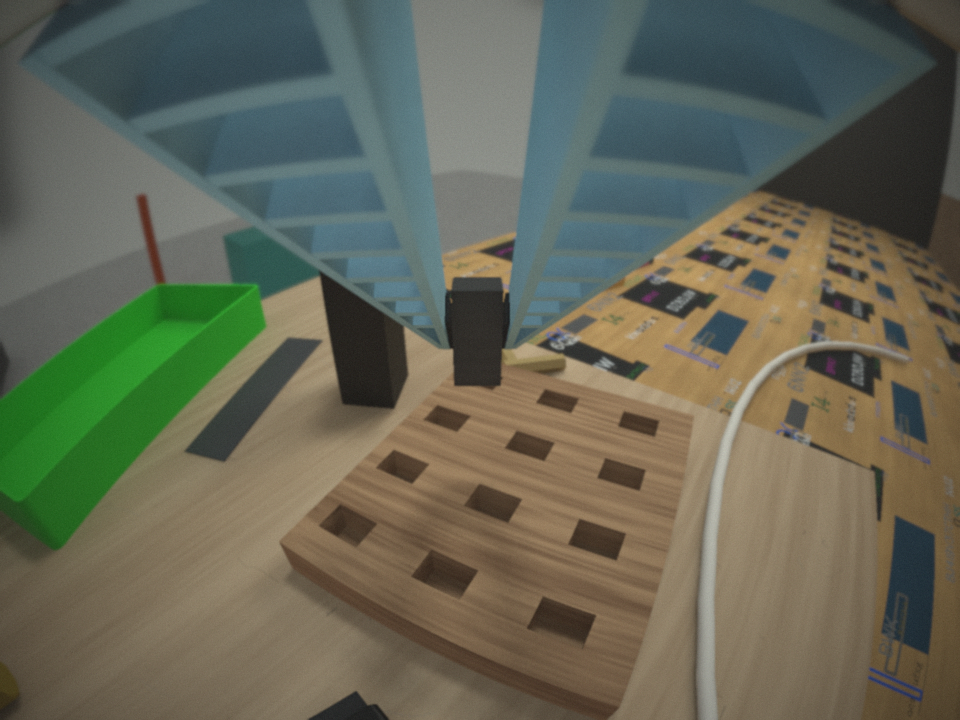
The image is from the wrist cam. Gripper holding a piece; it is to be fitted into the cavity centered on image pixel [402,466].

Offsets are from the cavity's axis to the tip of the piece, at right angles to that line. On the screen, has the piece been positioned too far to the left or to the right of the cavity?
It has been positioned too far to the right.
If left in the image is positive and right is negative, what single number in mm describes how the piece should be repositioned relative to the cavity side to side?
+27 mm
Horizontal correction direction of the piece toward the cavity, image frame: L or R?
L
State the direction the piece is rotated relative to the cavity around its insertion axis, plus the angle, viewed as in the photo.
counterclockwise, 28°
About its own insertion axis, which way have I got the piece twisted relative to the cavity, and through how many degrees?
Counterclockwise, through 28 degrees.
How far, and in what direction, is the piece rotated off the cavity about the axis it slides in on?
28 degrees counterclockwise
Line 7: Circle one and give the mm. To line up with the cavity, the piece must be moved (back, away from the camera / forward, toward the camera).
Back, away from the camera, 4 mm
